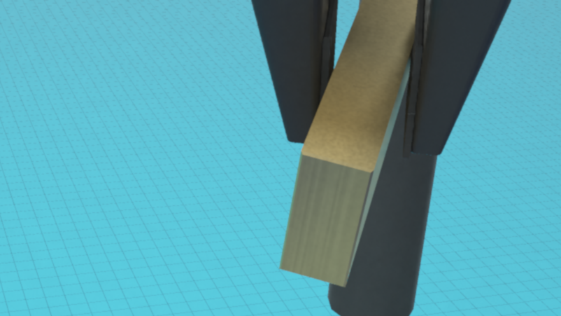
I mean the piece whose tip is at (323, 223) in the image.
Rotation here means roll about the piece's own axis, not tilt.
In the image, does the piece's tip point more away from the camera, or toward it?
toward
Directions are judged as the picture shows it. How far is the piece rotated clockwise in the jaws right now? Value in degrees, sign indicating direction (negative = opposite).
7
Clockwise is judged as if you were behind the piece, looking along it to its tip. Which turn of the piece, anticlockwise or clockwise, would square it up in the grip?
clockwise
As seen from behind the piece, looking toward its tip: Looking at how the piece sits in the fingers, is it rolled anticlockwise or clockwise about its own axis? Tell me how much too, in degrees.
anticlockwise, 7°
